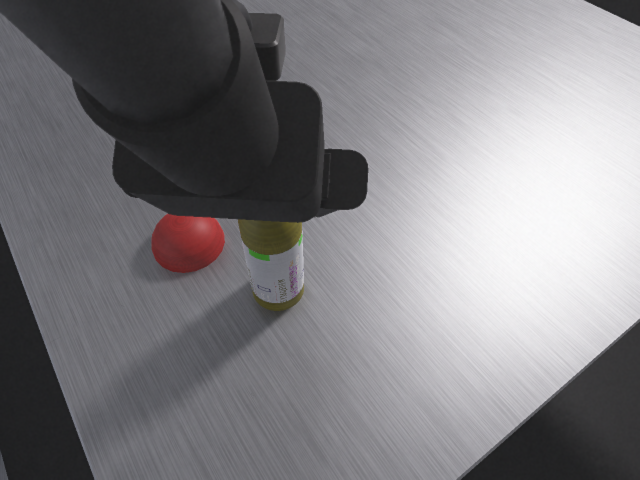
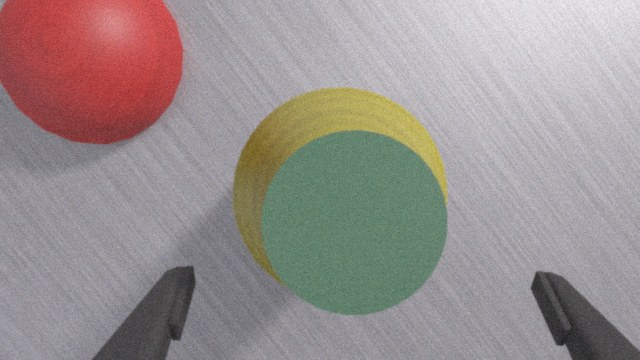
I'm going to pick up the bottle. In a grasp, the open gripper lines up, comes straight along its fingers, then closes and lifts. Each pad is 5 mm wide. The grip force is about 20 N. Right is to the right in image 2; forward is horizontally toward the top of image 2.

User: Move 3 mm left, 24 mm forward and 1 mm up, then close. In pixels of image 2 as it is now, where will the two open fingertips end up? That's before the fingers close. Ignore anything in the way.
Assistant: (173, 145) and (518, 152)

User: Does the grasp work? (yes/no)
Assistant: yes

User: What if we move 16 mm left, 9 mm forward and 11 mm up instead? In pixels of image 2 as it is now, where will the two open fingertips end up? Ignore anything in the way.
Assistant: (84, 238) and (464, 244)

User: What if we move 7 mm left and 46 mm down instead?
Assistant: (206, 234) and (440, 238)

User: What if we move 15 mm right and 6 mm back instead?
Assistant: (272, 302) and (607, 307)
